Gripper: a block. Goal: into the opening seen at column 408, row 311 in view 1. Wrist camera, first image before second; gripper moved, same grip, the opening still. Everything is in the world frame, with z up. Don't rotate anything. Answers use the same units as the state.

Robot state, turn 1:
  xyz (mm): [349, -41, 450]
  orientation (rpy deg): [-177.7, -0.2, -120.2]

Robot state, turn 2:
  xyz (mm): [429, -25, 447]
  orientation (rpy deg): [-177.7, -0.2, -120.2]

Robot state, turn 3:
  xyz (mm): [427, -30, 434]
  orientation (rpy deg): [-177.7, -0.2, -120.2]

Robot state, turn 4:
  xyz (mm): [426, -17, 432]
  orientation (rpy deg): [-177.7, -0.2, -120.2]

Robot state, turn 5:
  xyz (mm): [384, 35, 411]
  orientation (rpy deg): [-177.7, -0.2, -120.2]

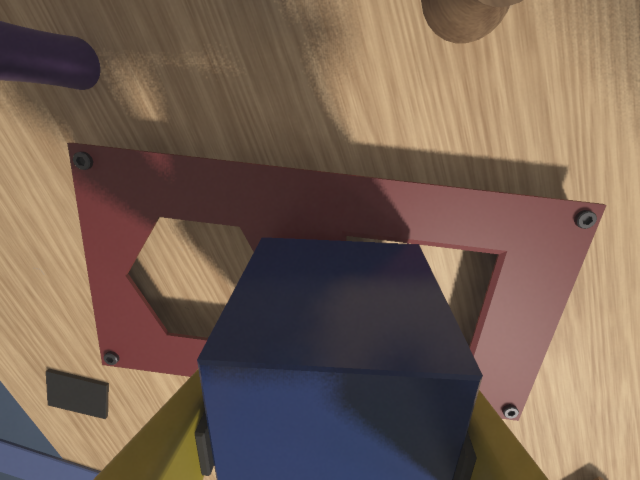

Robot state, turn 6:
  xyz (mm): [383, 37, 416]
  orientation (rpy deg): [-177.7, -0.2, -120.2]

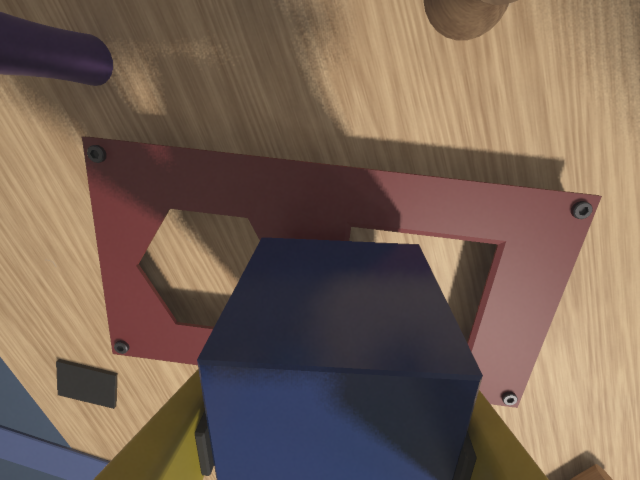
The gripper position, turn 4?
[426, -17, 432]
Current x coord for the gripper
383
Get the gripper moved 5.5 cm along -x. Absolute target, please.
[328, 37, 416]
